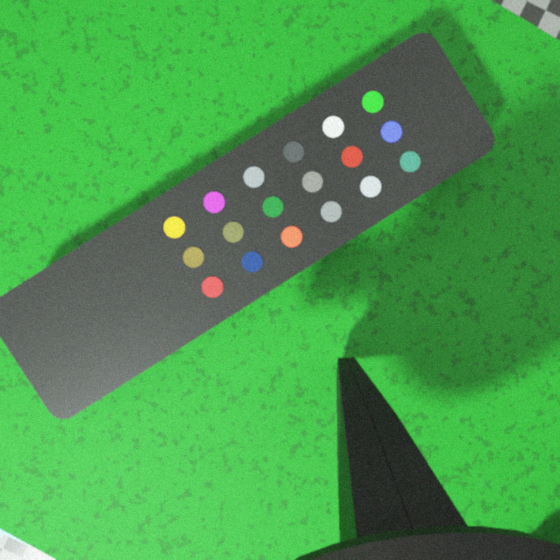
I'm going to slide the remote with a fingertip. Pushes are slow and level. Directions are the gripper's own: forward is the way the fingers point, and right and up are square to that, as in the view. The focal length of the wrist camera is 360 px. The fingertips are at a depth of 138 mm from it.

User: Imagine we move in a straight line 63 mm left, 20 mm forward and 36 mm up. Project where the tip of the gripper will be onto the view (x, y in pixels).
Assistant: (176, 257)

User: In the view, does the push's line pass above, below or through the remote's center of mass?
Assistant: Below it

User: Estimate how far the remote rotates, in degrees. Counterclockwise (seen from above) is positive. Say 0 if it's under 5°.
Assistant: -20

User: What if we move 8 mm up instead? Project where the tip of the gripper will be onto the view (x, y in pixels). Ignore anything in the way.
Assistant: (346, 346)

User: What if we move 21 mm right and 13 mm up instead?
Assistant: (405, 335)
